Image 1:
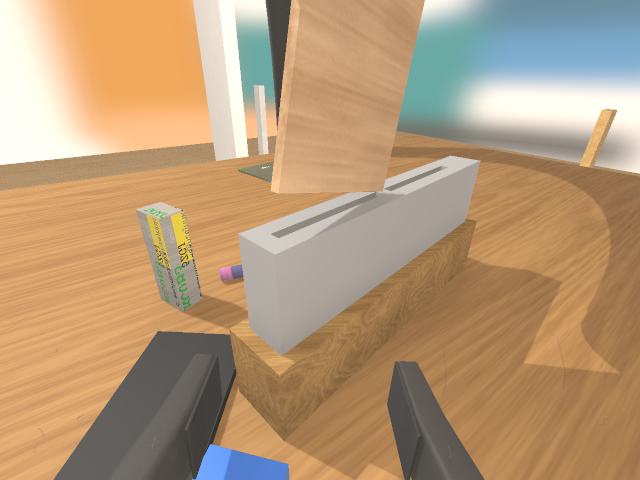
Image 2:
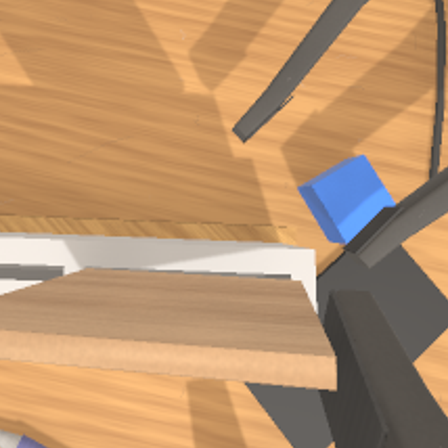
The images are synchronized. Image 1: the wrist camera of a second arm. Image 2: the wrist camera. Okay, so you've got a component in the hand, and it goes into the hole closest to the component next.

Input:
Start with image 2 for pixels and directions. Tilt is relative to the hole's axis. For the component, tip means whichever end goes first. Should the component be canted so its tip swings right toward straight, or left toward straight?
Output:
Left
